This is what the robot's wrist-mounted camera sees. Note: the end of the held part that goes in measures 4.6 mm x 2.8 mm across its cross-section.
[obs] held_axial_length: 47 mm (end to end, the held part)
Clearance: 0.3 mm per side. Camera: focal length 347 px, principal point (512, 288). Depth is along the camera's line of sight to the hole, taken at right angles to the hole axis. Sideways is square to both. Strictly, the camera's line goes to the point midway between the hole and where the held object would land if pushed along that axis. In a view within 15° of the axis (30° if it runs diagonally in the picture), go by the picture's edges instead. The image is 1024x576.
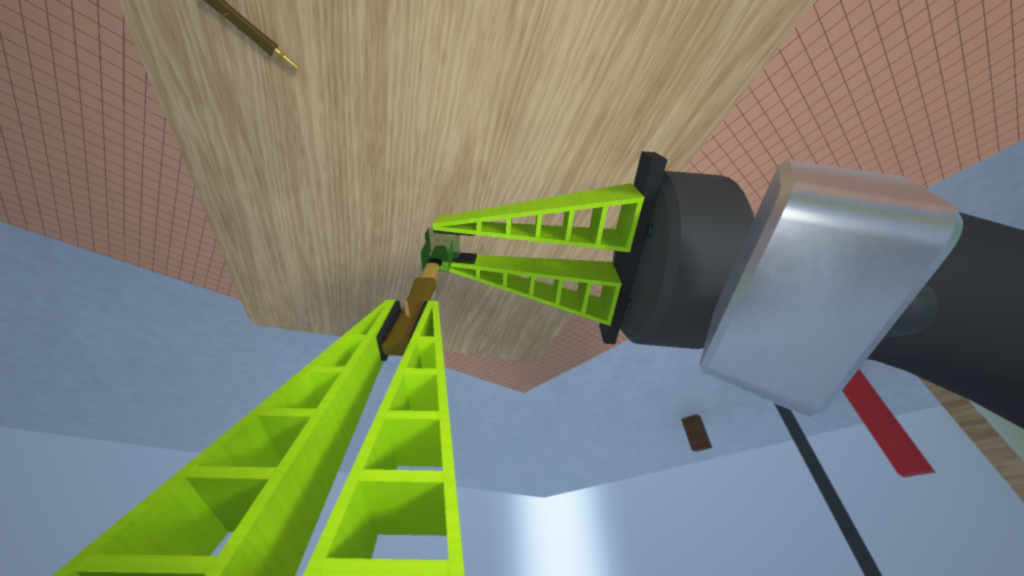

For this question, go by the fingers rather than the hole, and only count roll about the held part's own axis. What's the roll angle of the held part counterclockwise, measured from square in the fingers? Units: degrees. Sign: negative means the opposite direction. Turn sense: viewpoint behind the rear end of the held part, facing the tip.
0
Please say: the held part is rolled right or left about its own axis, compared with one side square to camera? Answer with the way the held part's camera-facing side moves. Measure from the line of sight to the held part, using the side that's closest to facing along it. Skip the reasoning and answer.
Left
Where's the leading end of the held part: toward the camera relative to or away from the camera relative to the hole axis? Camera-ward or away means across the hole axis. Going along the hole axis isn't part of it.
Toward
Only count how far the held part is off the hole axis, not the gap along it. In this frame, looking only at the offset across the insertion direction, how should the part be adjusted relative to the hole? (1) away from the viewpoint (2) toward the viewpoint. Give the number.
1
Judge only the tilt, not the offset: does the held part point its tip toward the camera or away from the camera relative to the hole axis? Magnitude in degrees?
0°
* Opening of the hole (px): (434, 262)
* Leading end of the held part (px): (433, 266)
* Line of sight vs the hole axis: 29°
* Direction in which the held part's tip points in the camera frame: [0.01, -0.51, 0.86]
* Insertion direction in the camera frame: [0.01, -0.51, 0.86]
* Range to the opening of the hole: 14.0 cm
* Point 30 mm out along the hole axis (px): (416, 304)
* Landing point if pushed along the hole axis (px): (436, 259)
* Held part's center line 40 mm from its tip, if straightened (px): (404, 332)
